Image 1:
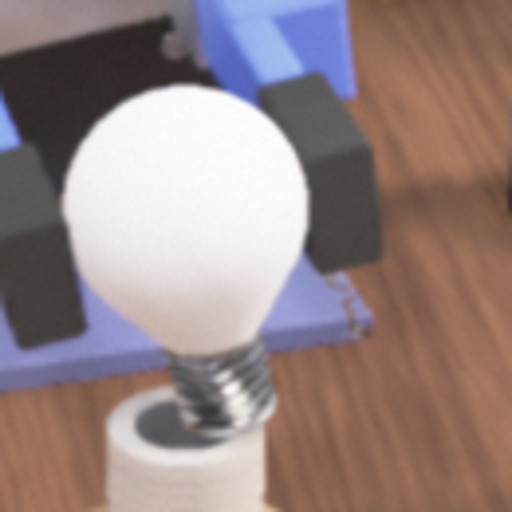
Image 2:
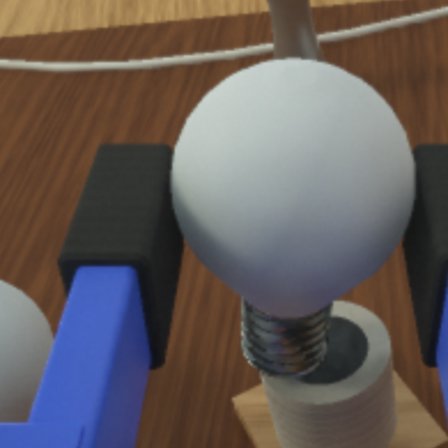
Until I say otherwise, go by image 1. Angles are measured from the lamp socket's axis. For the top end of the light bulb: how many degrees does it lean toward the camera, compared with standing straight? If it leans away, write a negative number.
+3°

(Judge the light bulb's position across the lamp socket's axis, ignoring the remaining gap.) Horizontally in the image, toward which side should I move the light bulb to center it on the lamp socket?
The left.

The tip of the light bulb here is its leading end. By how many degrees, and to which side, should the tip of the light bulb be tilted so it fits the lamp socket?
10° to the left

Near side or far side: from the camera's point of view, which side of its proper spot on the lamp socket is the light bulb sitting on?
Far side
